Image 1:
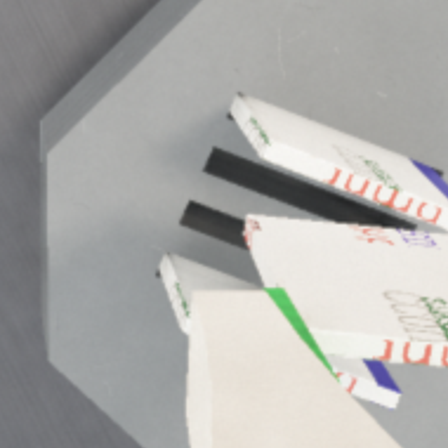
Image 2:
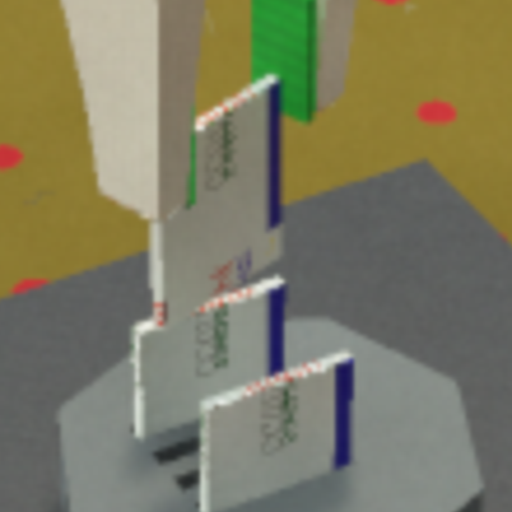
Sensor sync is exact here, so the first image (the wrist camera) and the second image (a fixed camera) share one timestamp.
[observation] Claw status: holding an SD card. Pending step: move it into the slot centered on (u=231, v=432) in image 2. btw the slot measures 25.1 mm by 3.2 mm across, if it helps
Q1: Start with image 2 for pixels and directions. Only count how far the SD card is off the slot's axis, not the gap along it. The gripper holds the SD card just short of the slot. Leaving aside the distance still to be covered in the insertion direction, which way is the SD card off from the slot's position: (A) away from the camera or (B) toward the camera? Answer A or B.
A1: A
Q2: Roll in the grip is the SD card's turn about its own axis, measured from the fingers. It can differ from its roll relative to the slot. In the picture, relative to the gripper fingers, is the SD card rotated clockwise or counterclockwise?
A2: It's rotated clockwise.
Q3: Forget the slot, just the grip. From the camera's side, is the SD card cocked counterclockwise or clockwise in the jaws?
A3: clockwise
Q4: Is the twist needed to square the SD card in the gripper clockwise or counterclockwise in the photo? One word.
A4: counterclockwise
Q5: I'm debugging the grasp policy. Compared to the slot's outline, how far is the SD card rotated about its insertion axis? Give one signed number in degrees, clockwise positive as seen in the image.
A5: -16°
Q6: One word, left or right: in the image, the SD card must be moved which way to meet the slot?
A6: right
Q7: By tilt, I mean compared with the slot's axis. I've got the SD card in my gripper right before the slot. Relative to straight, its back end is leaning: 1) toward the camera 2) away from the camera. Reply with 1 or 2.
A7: 1
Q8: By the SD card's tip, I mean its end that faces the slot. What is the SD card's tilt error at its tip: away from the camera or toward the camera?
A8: The tip is off by 2° away from the camera.
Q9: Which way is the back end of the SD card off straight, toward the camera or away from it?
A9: Toward the camera, by 2°.
